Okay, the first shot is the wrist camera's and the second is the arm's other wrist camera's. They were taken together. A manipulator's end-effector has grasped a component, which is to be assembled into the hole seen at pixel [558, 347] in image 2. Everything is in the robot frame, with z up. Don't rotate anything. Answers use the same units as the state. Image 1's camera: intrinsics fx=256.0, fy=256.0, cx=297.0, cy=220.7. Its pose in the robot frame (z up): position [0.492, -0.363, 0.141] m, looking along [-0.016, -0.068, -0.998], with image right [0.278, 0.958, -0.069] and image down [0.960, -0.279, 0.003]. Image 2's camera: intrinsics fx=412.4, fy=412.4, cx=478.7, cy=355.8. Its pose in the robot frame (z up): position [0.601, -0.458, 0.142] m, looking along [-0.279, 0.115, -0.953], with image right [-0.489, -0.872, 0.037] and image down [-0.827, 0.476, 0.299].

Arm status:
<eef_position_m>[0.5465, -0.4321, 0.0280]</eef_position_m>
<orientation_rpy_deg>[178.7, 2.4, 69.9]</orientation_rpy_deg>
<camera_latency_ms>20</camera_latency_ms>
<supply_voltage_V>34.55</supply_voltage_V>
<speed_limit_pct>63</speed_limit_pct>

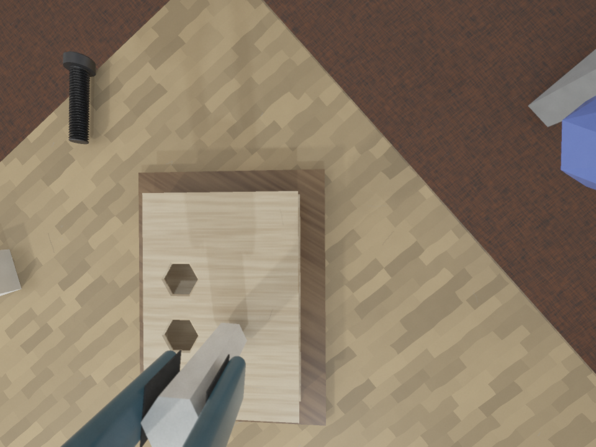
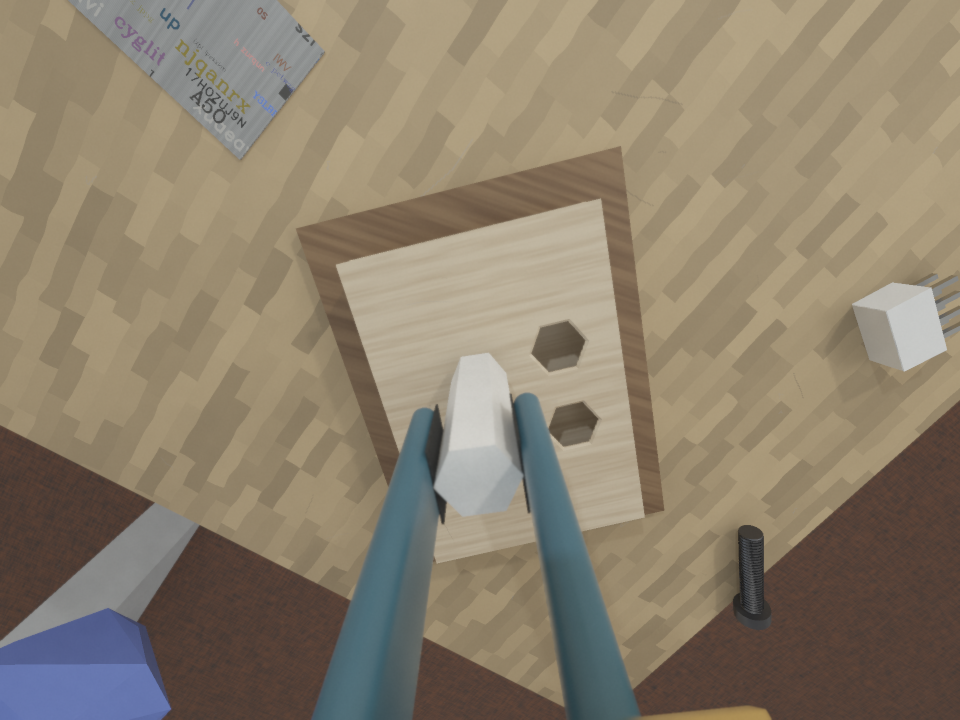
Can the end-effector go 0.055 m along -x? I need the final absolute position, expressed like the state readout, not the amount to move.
[0.4915, -0.4321, 0.0280]

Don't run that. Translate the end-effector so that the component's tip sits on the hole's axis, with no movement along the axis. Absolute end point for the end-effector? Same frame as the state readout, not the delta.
[0.5389, -0.4660, 0.0280]
